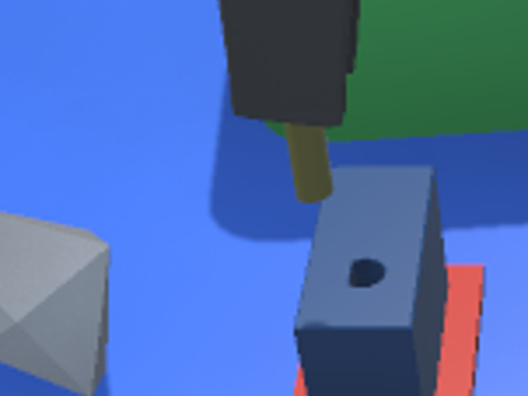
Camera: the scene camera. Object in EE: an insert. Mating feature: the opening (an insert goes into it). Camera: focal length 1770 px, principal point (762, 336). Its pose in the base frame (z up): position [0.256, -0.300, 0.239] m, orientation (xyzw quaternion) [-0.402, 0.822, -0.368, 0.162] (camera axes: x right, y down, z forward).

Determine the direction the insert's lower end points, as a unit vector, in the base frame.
[0.00, 0.02, -1.00]
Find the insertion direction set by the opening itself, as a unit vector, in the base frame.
[0.00, 0.00, -1.00]
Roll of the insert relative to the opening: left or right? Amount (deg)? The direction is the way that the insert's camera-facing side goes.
Hard to tell from this view: probably between 25° left and 7° right. I'd look again from closer, or from another side.
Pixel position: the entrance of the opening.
(363, 272)
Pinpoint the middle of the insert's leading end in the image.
(311, 189)
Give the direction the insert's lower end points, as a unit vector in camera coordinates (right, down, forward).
[-0.04, 0.74, 0.67]
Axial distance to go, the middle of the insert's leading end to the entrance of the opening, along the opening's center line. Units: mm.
21.9 mm
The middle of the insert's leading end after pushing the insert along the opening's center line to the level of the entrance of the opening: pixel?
(329, 289)
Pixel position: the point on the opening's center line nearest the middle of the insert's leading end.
(347, 173)
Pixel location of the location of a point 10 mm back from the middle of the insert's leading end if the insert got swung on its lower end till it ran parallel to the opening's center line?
(302, 140)
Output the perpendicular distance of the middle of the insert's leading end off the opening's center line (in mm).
6.9
